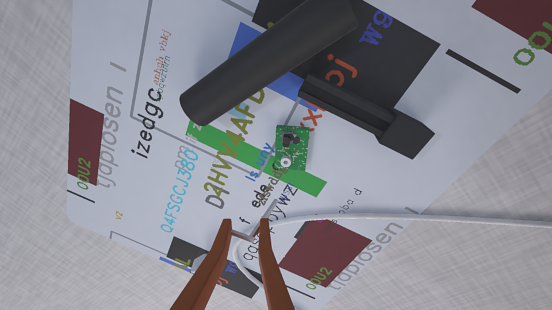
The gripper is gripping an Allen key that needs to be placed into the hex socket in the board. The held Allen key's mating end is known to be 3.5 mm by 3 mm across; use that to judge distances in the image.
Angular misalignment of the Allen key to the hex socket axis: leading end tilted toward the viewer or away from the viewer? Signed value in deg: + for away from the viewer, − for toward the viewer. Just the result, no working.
-6.2
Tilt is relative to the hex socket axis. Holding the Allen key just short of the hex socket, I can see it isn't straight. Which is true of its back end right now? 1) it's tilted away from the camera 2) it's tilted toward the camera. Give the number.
1
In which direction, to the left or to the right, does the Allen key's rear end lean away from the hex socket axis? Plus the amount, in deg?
15.8 degrees left
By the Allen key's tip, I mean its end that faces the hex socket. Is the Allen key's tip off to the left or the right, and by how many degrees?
The right, 15.8°
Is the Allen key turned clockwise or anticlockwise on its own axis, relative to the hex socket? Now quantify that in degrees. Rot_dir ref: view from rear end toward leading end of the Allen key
Hard to tell from this view: probably between 18.0 degrees clockwise and 48.0 degrees anticlockwise. I'd look again from closer, or from another side.
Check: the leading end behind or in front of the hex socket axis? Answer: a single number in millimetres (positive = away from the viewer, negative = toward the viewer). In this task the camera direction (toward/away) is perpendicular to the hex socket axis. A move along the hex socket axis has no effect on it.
-5.2
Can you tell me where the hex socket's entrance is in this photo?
[285, 162]
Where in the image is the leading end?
[276, 200]
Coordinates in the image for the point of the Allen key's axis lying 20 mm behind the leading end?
[261, 221]
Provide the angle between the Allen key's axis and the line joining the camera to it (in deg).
46.8
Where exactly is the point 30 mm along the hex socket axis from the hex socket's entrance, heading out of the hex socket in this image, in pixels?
[281, 181]
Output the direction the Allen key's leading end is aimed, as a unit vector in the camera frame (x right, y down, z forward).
[0.41, -0.46, 0.78]
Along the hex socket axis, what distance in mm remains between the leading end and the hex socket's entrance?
60.2 mm
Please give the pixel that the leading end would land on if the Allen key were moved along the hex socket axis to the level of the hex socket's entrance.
[285, 157]
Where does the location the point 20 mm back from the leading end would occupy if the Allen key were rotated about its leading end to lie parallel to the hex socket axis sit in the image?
[271, 222]
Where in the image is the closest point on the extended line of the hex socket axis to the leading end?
[276, 207]
